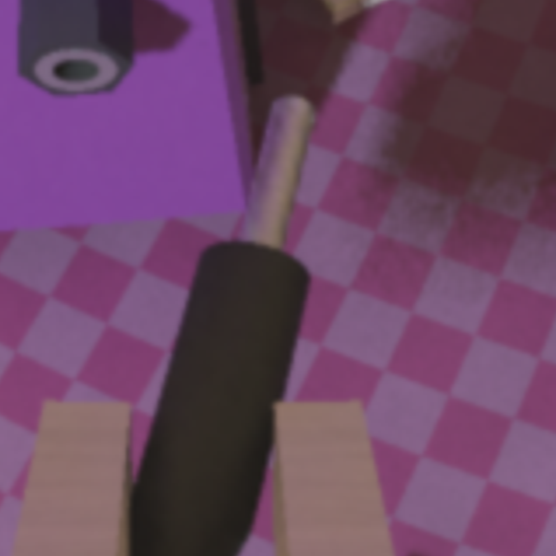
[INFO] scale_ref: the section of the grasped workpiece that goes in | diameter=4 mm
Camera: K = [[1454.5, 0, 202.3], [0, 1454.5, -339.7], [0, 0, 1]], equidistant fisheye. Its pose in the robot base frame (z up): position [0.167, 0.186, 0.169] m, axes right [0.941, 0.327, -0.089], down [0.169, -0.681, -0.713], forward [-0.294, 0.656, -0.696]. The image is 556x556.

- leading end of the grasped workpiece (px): [295, 105]
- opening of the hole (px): [76, 70]
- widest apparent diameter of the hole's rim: 48 px
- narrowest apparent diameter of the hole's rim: 24 px
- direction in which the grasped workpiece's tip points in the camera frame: [0.23, -0.58, 0.78]
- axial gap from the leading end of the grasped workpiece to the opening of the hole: 0.6 mm
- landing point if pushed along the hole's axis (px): [294, 99]
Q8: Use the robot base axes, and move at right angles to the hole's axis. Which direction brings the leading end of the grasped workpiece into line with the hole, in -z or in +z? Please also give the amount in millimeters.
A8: +z, 9.3 mm
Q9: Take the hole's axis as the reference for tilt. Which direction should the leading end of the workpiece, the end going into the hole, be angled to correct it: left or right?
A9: left
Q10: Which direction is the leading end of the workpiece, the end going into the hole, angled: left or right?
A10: right
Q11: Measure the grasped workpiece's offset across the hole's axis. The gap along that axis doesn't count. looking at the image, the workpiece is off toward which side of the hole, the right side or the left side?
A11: the right side
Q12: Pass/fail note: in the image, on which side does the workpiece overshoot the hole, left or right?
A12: Right
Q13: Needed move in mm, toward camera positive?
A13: 8.1 mm
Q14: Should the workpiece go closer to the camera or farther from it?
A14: Closer
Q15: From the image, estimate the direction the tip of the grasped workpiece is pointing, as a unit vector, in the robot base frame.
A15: [-0.11, 0.98, -0.15]
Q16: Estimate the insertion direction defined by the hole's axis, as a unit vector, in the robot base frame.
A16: [-0.39, 0.92, 0.00]
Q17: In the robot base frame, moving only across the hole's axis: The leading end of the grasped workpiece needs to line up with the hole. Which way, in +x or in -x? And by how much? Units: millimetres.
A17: -x, 17.2 mm
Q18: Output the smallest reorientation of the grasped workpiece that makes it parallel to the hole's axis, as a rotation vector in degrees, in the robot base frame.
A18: [8, 3, 16]
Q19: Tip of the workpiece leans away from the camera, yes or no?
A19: Yes
